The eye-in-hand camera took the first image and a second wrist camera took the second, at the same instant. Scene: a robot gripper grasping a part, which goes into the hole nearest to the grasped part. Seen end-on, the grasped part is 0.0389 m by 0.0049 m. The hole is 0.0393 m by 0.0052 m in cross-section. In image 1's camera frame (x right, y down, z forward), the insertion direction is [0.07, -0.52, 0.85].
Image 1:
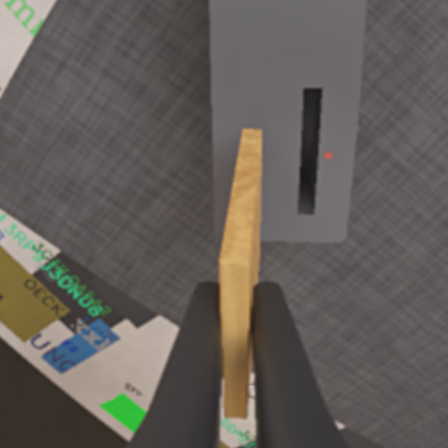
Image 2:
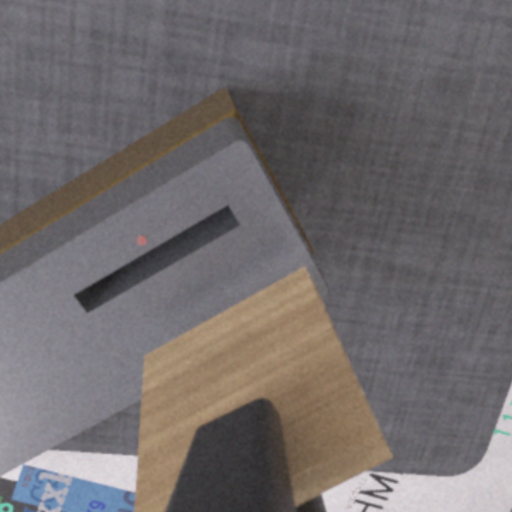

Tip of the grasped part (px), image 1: (251, 196)
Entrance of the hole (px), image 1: (309, 154)
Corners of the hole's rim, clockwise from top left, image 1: (303, 87), (322, 88), (314, 214), (297, 214)
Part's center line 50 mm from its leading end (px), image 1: (239, 312)
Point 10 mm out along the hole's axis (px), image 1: (311, 168)
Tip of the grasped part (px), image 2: (228, 320)
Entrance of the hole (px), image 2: (155, 260)
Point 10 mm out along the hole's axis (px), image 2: (154, 277)
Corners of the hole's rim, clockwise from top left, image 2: (73, 295), (228, 204), (240, 225), (87, 313)
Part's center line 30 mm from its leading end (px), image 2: (240, 393)
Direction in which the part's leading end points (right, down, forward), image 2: [-0.10, -0.47, 0.88]
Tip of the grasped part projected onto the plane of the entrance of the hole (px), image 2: (225, 298)
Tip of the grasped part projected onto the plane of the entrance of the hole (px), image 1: (253, 178)
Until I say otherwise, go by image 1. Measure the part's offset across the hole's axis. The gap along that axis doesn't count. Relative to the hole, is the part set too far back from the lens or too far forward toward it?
Too far back from the lens, 7.8 mm.
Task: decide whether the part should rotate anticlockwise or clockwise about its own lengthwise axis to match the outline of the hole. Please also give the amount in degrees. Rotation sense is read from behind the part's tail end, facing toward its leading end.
0.0 deg
